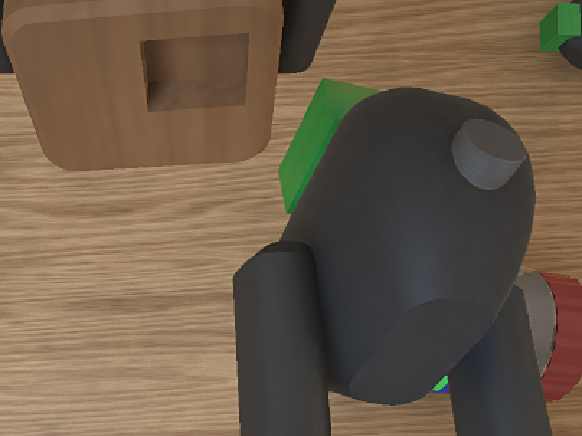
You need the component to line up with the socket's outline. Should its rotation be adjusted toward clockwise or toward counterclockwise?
It should be adjusted toward counterclockwise.

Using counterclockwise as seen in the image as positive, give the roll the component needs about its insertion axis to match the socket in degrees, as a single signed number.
19

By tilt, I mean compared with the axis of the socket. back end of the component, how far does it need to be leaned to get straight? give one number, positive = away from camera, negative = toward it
+18°

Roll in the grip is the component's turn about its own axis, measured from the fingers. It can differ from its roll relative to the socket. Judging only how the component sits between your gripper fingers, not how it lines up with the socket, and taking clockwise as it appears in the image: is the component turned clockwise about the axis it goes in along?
No

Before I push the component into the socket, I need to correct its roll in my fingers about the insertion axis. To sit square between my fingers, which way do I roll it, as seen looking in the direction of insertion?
Clockwise

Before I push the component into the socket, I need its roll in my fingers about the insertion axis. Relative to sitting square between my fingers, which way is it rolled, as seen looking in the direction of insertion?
Counterclockwise

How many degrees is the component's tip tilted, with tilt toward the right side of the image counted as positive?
-4°

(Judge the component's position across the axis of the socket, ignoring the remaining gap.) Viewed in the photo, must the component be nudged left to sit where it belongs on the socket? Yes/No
Yes

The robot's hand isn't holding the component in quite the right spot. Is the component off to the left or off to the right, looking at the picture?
It's off to the right.

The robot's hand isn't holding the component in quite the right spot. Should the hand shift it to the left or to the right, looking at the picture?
It should shift it to the left.

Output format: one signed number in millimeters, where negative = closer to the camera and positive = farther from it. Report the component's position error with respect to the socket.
-8
